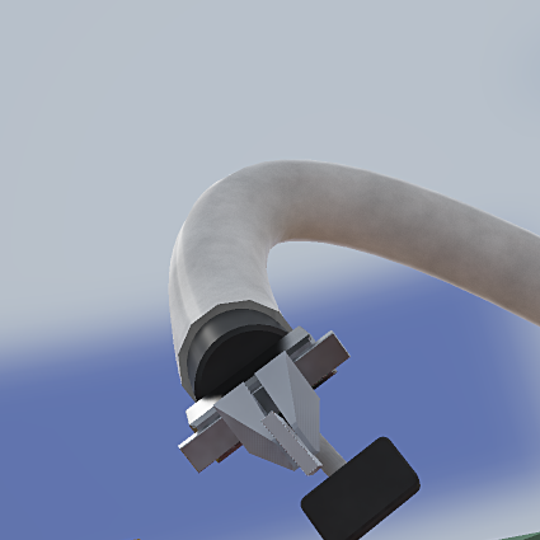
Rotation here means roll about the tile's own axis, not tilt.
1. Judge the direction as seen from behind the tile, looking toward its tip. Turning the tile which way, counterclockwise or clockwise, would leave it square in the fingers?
counterclockwise
